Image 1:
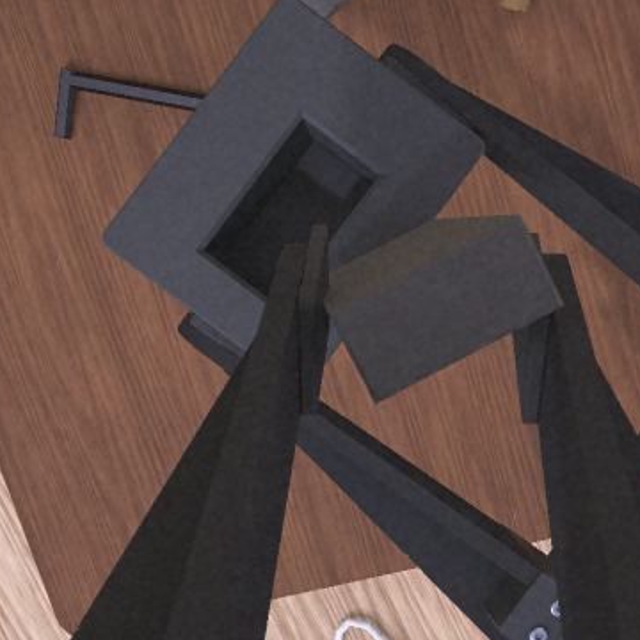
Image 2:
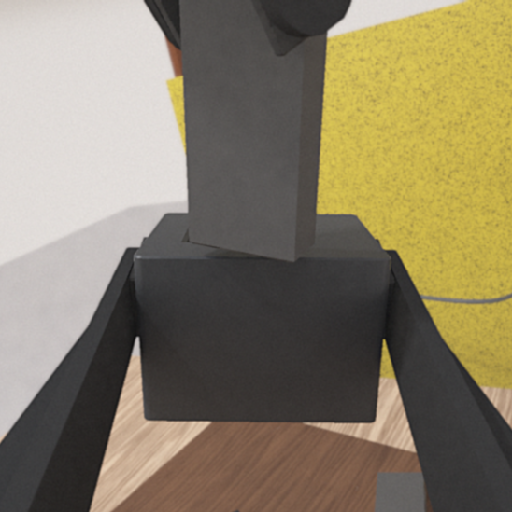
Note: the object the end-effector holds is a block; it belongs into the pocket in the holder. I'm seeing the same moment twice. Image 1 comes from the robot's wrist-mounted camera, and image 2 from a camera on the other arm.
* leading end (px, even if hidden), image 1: (388, 278)
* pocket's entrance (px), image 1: (291, 212)
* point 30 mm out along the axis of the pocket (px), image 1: (277, 199)
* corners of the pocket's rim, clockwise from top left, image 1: (302, 116), (379, 174), (279, 307), (202, 249)
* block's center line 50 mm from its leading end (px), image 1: (418, 294)
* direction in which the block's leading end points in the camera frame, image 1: [-0.11, -0.09, 0.99]
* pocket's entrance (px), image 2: (248, 233)
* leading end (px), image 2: (251, 244)
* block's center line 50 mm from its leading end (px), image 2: (254, 20)
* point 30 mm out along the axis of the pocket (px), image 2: (249, 125)
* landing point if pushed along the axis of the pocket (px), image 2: (251, 257)
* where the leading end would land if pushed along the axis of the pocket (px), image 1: (388, 278)
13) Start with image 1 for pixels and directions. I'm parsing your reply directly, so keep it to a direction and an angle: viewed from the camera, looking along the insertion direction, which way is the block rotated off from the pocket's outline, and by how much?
clockwise 26°
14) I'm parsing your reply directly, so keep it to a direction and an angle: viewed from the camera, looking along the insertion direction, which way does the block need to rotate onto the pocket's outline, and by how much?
counterclockwise 26°
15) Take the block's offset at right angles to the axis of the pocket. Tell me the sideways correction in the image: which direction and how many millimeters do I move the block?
Left, 20.0 mm
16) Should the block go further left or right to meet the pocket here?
left
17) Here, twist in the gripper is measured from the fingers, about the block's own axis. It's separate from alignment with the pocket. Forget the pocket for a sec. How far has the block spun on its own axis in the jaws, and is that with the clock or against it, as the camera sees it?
29 degrees against the clock
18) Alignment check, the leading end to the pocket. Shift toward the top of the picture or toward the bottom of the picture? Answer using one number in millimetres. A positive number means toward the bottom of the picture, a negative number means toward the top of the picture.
-13.7
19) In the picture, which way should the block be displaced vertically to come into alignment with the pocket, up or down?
Up
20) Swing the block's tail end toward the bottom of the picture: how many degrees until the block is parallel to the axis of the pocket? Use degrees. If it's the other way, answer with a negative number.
-3
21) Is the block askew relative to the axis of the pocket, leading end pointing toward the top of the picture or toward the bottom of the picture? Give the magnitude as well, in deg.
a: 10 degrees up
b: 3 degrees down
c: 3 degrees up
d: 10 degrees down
c
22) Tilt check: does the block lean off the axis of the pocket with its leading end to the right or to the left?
left
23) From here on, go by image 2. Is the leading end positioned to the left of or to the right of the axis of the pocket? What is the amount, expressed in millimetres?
right, 0.9 mm
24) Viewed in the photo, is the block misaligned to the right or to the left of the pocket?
Right
